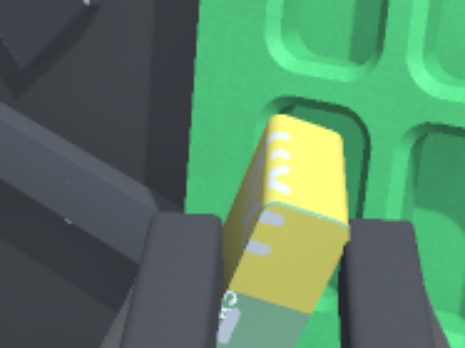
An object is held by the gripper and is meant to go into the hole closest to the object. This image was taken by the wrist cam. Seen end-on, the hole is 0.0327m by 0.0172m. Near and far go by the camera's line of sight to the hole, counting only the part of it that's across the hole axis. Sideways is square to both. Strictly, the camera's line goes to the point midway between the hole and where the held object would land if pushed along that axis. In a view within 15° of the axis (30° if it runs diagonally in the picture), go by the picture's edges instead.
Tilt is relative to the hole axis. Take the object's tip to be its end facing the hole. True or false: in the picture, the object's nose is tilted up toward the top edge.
True
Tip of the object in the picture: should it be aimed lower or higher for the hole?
lower
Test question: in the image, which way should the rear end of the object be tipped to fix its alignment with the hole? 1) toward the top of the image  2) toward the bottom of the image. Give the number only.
1
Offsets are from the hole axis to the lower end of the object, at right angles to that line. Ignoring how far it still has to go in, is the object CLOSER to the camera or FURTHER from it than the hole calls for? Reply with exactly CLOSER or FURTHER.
CLOSER
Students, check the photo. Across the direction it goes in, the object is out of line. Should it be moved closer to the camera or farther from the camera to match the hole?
Farther
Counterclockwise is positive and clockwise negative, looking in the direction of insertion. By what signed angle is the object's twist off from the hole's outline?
-19°
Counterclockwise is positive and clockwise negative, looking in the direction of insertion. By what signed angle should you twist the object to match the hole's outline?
+19°
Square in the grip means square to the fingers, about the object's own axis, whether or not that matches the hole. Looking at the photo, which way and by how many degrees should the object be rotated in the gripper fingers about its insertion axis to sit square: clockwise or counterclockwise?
counterclockwise, 19°
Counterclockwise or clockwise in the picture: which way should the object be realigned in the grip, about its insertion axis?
counterclockwise
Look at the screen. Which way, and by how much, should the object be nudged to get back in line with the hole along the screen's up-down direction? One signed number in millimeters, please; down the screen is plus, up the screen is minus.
+4 mm
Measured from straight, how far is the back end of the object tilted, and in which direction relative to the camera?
11°, toward the camera
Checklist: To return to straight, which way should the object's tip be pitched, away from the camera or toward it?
The tip should be pitched 11° toward the camera.
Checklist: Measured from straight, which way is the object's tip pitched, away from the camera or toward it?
The tip is pitched 11° away from the camera.
